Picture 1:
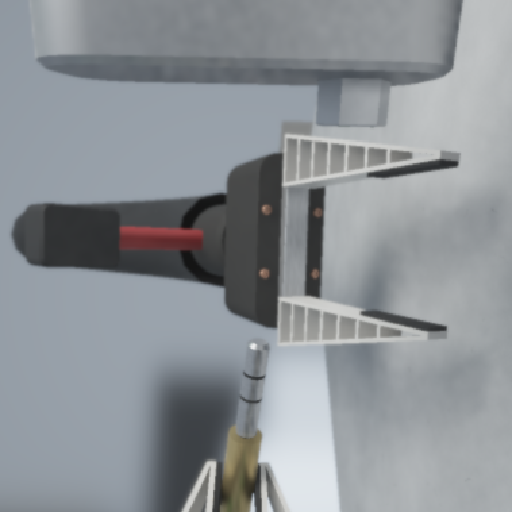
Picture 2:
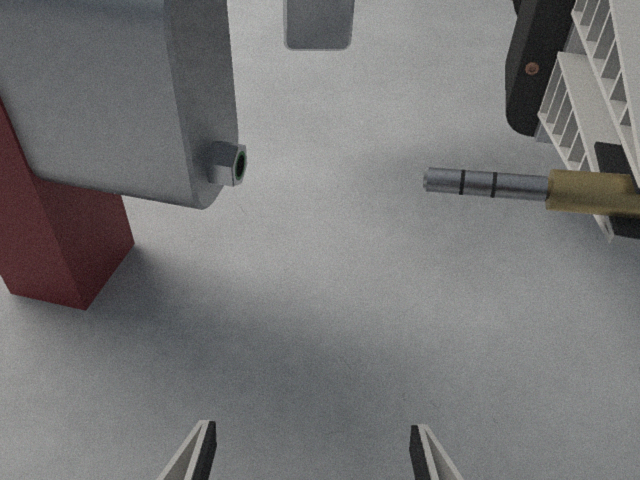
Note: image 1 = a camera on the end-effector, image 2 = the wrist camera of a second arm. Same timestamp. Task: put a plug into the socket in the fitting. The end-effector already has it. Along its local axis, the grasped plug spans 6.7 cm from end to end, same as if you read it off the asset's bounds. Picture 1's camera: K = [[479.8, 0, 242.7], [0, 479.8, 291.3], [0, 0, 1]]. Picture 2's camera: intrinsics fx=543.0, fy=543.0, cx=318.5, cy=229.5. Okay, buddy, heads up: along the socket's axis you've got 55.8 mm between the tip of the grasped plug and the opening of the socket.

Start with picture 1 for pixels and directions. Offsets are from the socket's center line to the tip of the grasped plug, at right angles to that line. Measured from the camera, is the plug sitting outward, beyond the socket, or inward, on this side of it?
Outward
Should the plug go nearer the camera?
Yes
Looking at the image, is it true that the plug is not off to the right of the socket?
Yes
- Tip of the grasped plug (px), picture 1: (259, 341)
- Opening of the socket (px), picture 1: (350, 126)
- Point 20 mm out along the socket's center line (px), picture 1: (342, 223)
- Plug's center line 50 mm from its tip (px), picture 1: (237, 488)
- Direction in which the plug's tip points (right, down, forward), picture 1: [0.12, -0.94, -0.33]
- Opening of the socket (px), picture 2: (240, 165)
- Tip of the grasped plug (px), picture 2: (423, 179)
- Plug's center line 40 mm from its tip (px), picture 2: (594, 193)
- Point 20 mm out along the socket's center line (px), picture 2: (302, 176)
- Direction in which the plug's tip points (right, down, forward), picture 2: [-0.97, -0.11, 0.23]
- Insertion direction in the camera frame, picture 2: [-0.97, -0.18, 0.16]
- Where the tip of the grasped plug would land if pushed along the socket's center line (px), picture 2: (217, 145)
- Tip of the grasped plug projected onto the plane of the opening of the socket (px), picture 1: (266, 124)
